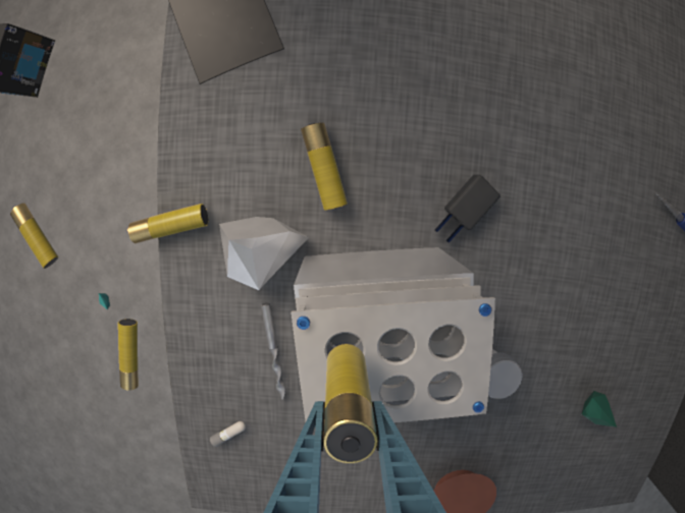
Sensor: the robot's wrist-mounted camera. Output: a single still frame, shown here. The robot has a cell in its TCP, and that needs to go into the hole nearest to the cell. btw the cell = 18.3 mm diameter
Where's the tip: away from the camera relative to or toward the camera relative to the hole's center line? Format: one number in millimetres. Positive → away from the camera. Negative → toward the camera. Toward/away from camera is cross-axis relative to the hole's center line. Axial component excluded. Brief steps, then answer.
Tip at (346, 361), hole at (345, 350)
Gap along the axis ≈ 12.9 mm
Pushed straight in, it lands at (345, 350)
Its miss has a component of 0.0 px toward the camera
Scale that way ≈ 1.82 px/mm
Offset = 0.0 / 1.82 = 0.0 mm
So: 0.0

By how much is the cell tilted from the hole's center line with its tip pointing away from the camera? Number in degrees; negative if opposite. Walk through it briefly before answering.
Tip at (346, 361)
50 mm back along its center line: (349, 419)
If it were straight, that would be at (349, 419)
The difference has a component of 0.0 px toward the camera
At about 2.26 px/mm, that's 0.0 / 2.26 = 0.0 mm
Its rear end leans asin(0.0 / 50) = 0° that way
So: 0
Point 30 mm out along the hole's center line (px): (346, 378)
